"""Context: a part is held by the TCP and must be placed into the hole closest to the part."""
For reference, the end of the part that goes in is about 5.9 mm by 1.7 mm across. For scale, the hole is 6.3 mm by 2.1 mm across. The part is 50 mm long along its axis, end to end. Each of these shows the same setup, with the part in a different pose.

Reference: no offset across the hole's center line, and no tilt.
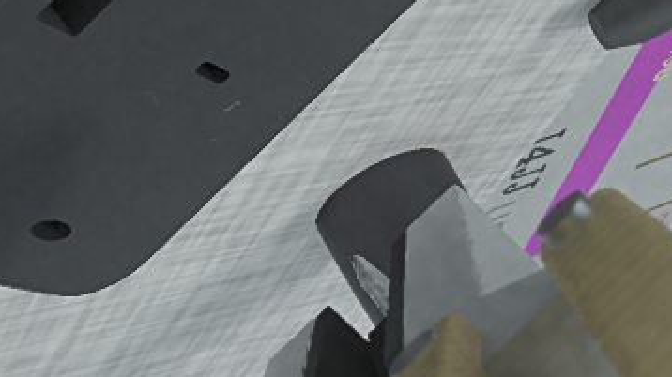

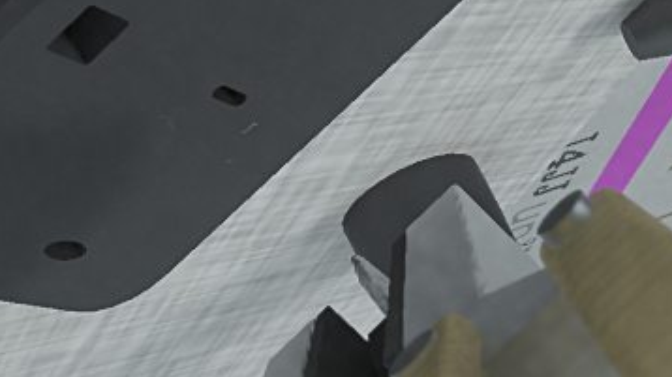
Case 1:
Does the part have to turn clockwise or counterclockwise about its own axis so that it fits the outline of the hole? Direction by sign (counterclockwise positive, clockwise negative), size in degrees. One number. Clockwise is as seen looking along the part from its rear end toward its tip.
1.0

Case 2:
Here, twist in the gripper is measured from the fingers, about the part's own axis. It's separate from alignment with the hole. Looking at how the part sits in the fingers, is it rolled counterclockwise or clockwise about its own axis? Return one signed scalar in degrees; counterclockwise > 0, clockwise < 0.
0.6

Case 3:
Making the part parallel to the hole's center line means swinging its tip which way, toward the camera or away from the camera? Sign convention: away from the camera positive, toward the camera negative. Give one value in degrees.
-0.2
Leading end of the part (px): (356, 258)
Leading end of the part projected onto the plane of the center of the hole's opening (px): (239, 93)

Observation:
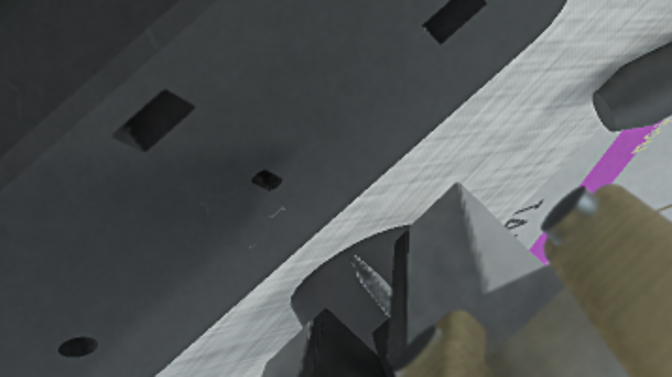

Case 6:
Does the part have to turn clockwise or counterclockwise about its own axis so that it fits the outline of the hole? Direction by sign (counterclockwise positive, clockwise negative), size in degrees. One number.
3.3

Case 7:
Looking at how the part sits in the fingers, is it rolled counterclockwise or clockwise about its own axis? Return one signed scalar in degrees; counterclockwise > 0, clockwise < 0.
-8.3

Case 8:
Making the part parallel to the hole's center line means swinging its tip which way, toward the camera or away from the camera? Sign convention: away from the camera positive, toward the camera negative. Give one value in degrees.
-0.1
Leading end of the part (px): (354, 258)
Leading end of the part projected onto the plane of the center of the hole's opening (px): (293, 181)
